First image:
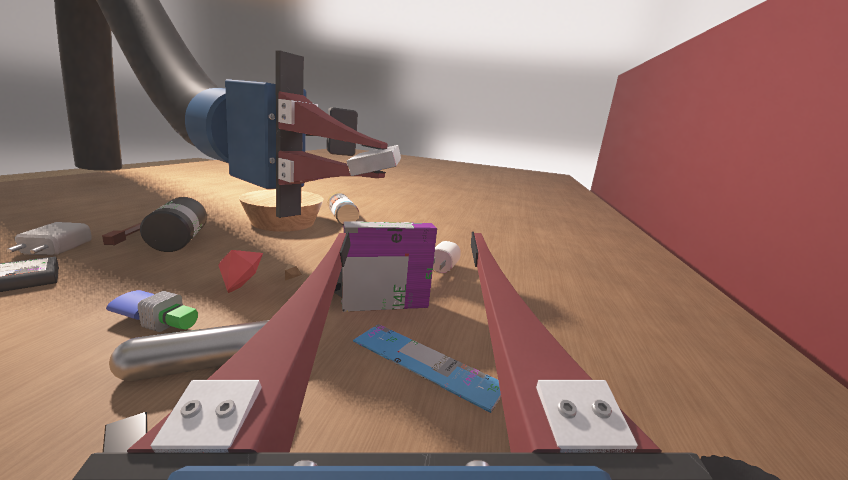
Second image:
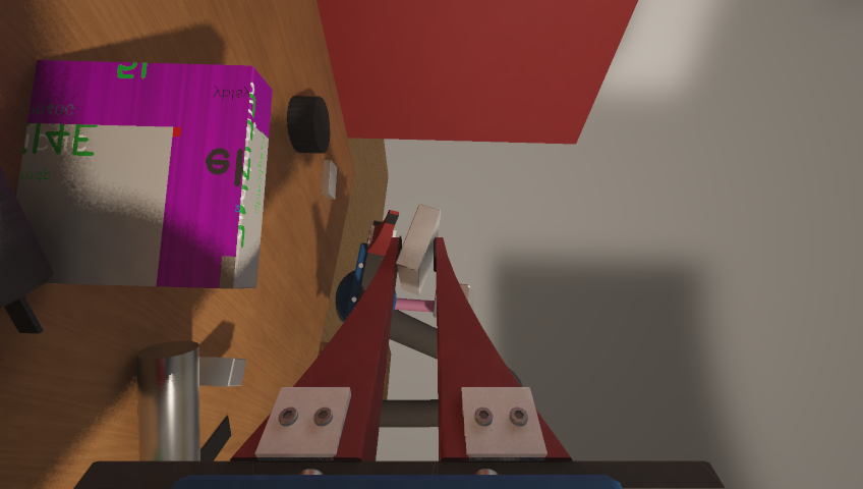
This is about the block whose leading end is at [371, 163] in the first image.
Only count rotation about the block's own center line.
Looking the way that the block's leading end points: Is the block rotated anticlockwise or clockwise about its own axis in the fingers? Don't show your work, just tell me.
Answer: clockwise
